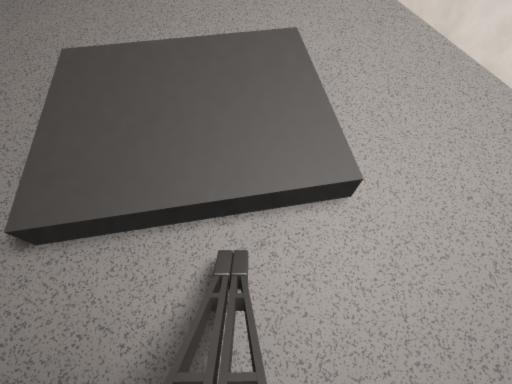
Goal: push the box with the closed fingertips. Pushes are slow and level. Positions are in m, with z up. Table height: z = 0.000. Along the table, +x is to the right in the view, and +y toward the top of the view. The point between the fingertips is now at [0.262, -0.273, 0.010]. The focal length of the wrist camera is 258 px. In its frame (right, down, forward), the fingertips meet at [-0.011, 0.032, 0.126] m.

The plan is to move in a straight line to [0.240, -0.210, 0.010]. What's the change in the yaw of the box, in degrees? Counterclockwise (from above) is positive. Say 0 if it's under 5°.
0

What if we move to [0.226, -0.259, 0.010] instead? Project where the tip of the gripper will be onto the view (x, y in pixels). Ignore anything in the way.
[164, 229]

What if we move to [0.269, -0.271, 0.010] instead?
[247, 252]

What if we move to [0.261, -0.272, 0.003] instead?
[232, 258]
